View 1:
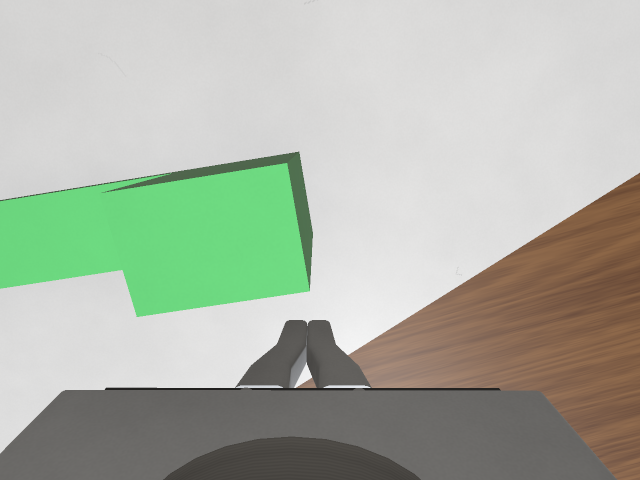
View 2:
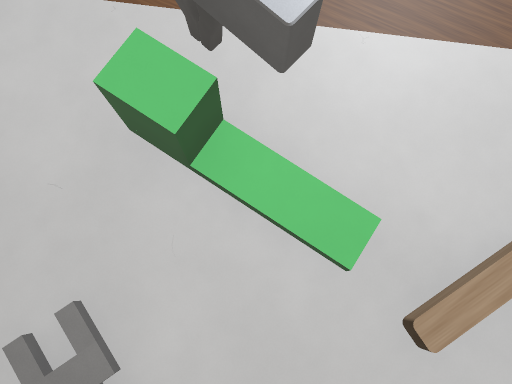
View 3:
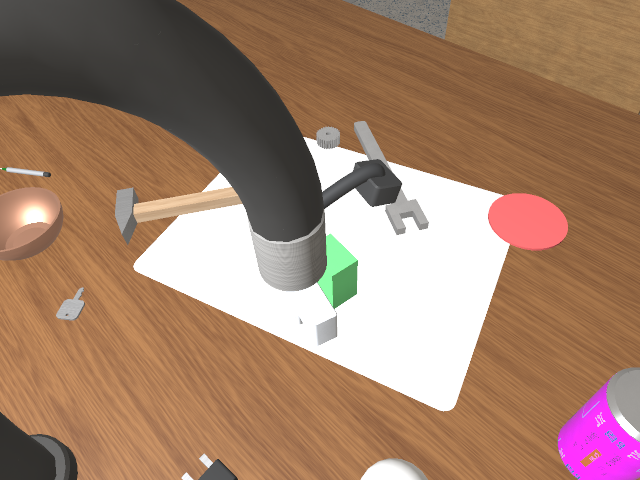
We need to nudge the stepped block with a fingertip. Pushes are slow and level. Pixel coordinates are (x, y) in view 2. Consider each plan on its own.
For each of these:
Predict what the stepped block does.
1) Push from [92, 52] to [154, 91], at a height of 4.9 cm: It slides along with almost no turn.
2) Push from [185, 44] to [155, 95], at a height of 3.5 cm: It slides, and turns counterclockwise by about 15° (seen from above).
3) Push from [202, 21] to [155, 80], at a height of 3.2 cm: It slides, and turns counterclockwise by about 10° (seen from above).
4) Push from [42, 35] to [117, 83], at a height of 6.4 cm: It slides along with almost no turn.
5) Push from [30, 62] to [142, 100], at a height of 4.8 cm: It slides along with almost no turn.
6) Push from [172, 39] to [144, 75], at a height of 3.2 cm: It slides, and turns counterclockwise by about 10° (seen from above).
